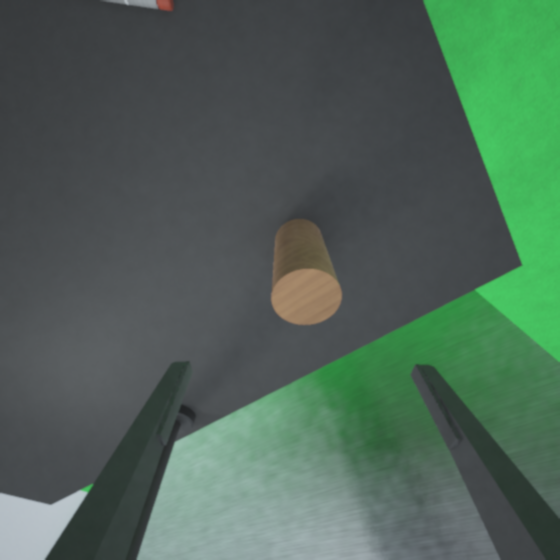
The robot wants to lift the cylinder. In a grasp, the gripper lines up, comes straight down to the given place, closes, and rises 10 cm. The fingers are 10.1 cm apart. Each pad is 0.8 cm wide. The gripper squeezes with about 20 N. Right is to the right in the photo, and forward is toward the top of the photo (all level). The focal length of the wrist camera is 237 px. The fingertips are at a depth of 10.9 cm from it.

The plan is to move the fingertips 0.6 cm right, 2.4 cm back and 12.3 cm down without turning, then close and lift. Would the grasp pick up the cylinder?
Yes.
